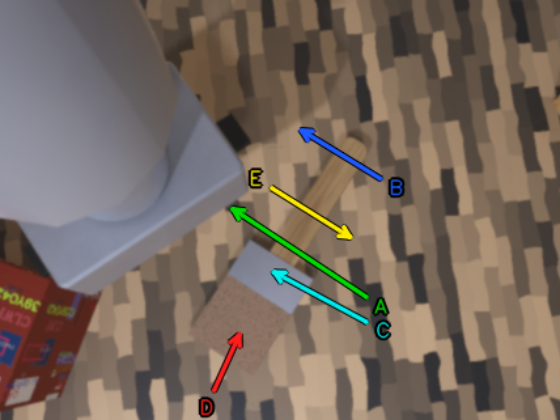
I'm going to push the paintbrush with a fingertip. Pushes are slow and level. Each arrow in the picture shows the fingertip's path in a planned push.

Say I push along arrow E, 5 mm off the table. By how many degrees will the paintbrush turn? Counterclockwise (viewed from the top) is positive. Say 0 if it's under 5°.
-31
